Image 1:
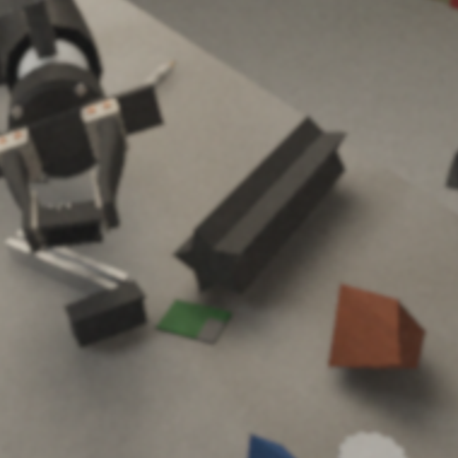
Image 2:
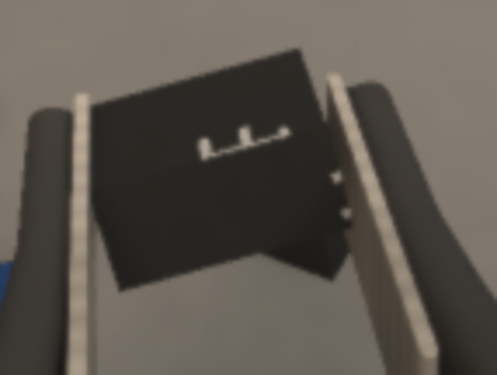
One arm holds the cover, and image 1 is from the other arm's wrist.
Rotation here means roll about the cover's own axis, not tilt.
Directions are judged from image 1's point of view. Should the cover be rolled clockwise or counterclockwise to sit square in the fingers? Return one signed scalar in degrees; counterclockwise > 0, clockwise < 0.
12
